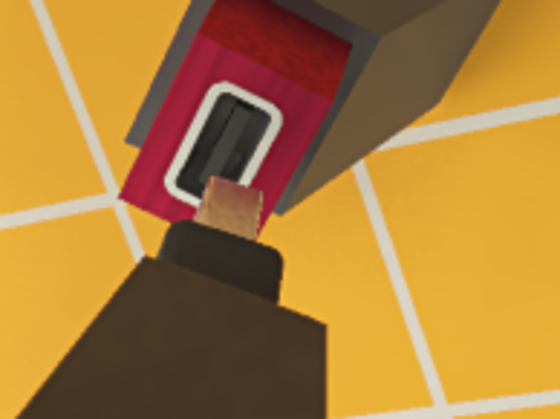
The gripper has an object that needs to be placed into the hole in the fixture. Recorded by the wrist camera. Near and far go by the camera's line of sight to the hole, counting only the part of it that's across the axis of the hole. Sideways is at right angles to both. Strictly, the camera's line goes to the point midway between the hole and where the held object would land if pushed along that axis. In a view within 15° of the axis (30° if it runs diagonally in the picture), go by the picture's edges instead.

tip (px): (218, 232)
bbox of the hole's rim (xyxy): [172, 88, 274, 210]
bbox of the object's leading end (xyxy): [172, 172, 265, 289]
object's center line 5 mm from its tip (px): (212, 261)
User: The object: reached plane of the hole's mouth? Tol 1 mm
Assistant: no
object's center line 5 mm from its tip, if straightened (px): (206, 260)
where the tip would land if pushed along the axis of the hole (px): (236, 187)
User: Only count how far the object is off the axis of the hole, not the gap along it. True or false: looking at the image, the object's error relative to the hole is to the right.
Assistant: True
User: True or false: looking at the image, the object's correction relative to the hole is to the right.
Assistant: False
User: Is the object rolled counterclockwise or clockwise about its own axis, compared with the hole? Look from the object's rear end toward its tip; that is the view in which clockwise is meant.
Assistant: counterclockwise
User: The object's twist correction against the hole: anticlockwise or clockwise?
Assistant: The twist correction is clockwise.
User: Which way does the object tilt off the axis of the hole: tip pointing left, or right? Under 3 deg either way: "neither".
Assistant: left
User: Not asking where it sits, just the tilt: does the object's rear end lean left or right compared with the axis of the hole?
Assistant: right
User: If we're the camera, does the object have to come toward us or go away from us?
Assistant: toward us
